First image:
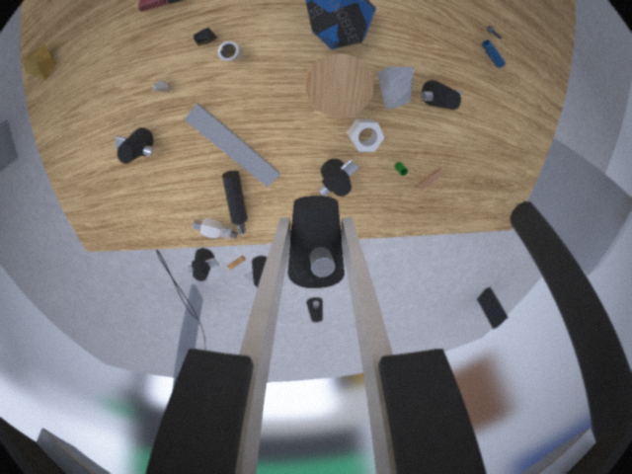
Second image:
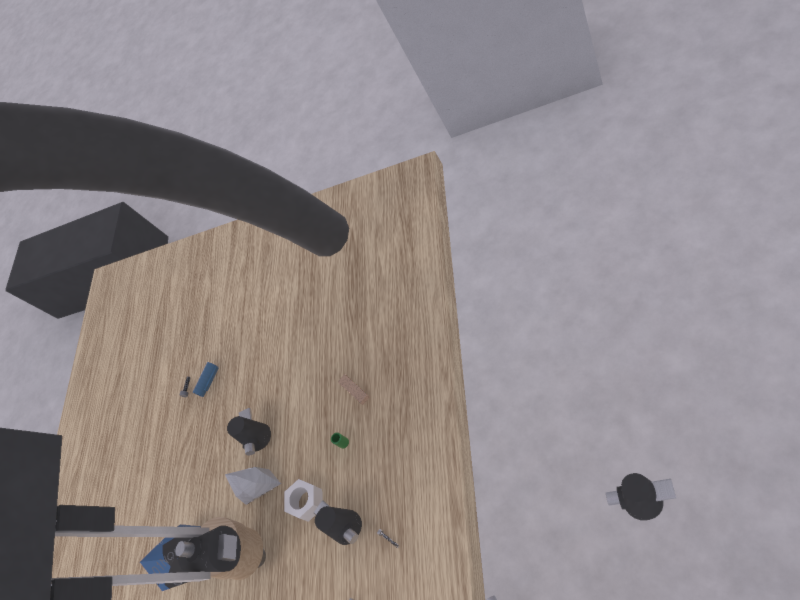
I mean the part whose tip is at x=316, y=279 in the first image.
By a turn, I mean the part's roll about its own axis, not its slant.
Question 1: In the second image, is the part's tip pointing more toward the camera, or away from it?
toward
